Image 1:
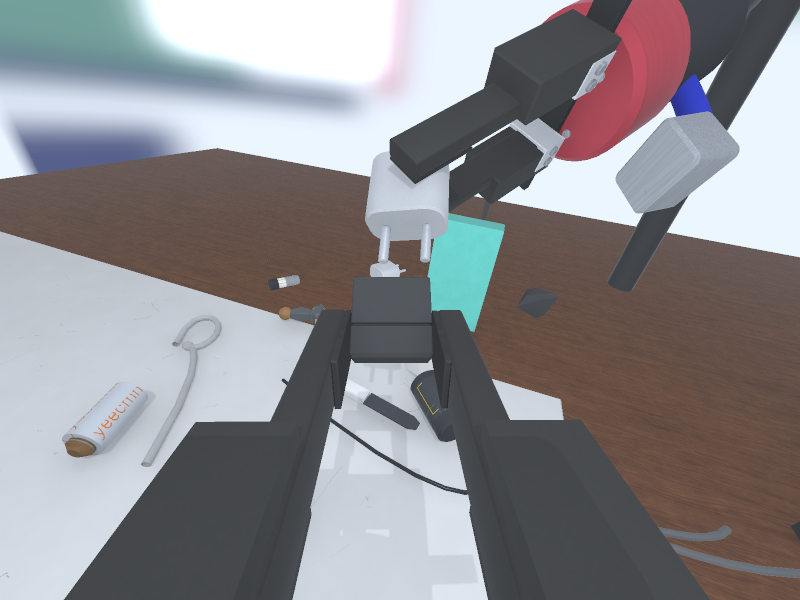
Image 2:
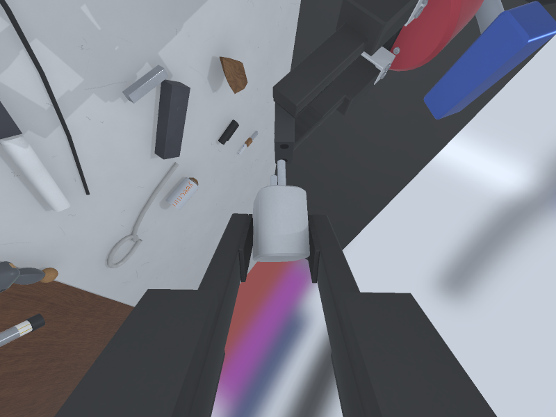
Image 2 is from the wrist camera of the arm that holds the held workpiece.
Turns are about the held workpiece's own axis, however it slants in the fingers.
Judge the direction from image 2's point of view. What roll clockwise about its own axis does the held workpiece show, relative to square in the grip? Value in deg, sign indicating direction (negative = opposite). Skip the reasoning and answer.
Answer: +14

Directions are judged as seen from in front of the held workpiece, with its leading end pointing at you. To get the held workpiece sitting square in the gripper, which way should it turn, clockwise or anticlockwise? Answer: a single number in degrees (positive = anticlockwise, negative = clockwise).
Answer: -14

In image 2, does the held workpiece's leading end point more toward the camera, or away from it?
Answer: Away
